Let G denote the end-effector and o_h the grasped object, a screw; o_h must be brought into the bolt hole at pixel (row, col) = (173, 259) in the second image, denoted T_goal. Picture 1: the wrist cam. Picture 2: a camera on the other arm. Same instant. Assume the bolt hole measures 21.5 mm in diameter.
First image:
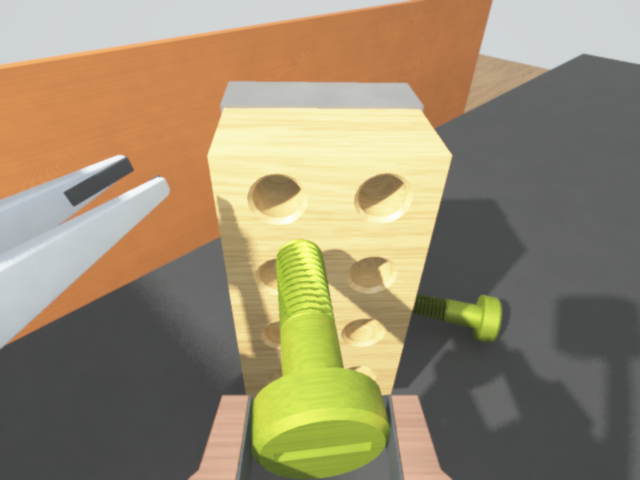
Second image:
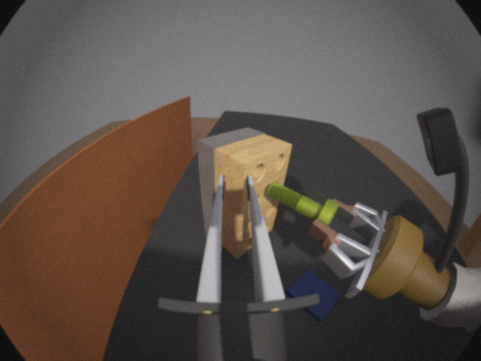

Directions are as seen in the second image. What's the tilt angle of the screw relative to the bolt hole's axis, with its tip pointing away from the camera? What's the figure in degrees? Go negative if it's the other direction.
-3
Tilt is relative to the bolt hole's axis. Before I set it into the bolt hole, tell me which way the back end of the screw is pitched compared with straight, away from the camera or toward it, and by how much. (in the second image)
Away from the camera by 3°
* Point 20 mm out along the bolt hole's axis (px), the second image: (273, 180)
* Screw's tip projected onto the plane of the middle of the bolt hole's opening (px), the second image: (261, 183)
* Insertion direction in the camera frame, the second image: [-0.71, -0.42, 0.56]
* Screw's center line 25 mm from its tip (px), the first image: (304, 300)
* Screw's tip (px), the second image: (271, 188)
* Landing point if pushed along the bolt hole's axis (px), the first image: (298, 233)
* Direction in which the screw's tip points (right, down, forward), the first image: [-0.12, -0.62, 0.77]
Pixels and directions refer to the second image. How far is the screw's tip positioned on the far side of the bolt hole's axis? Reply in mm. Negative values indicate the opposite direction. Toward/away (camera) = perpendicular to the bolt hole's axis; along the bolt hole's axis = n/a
18
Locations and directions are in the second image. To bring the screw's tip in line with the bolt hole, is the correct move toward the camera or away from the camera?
Toward
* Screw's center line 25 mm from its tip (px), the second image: (289, 197)
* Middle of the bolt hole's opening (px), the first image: (277, 200)
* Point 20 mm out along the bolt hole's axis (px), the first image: (276, 228)
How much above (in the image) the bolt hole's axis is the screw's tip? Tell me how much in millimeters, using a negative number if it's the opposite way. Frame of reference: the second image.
-9
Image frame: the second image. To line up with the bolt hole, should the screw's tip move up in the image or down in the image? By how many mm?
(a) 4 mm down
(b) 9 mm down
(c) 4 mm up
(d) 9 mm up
d
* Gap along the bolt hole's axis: 15 mm
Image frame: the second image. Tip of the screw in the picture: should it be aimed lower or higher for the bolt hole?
higher
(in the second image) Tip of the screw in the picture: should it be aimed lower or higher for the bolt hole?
higher
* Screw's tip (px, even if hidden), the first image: (299, 256)
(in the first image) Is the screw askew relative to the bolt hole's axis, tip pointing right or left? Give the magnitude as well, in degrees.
Left, 3 degrees
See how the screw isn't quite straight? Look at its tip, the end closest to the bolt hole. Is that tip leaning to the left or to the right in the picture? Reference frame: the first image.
Left
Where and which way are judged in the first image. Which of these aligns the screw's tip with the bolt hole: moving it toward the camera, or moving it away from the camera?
Toward
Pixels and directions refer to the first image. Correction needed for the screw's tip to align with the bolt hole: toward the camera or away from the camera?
Toward
